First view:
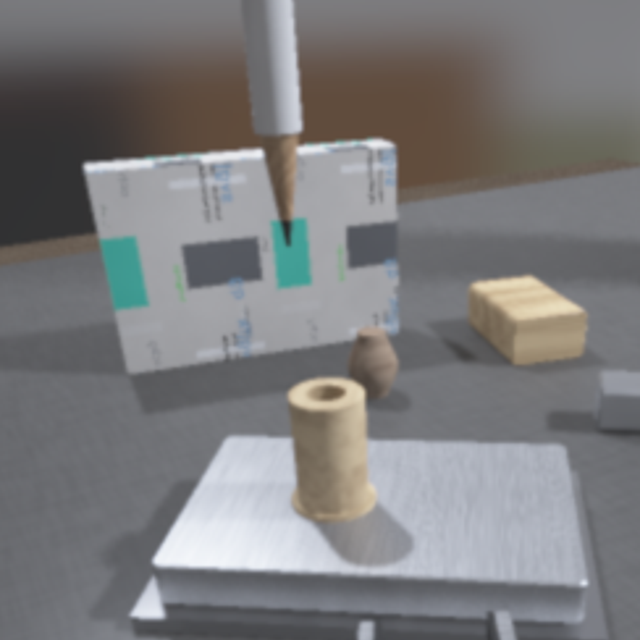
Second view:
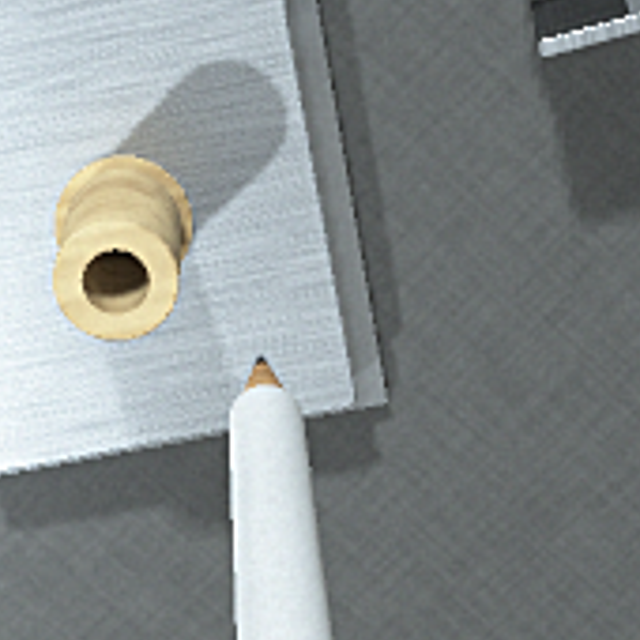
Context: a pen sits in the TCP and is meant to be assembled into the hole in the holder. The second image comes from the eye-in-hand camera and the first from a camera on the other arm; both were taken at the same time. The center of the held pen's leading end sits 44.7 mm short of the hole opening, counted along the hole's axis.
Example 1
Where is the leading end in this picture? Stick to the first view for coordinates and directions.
[288, 246]
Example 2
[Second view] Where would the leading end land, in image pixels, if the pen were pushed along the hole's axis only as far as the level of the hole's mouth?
[252, 263]
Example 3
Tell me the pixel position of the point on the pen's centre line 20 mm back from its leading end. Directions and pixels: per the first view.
[279, 147]
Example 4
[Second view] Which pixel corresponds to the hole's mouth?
[115, 282]
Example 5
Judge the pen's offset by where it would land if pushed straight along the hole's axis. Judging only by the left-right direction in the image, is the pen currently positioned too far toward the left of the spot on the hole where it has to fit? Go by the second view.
No
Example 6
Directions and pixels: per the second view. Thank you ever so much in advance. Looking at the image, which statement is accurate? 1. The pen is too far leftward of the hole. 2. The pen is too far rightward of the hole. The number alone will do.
2
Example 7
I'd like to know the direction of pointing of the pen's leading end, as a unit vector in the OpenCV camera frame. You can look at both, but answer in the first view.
[0.03, 0.85, 0.53]
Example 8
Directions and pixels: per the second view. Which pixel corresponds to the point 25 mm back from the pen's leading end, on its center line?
[266, 425]
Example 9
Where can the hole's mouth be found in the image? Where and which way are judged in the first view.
[325, 392]
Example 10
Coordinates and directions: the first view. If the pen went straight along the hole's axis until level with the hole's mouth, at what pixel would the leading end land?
[305, 430]
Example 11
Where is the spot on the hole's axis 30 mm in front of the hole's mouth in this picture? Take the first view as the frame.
[317, 283]
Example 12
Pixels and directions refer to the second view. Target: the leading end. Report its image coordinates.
[260, 358]
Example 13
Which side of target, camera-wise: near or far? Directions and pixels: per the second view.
Near.
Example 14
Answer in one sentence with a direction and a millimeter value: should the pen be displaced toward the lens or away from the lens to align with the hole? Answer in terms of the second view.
It should be displaced 3.8 mm away from the lens.
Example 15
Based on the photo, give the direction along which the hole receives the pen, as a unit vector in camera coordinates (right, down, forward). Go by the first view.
[0.03, 0.85, 0.53]
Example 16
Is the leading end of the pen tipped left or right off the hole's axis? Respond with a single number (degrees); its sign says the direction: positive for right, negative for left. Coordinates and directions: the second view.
0
